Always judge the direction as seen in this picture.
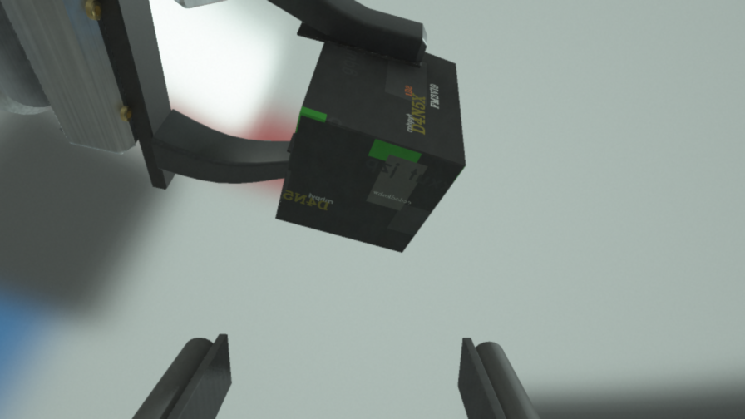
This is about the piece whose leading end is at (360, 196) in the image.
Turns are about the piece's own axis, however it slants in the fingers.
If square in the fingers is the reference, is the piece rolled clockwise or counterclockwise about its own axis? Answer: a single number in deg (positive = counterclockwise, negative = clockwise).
-5
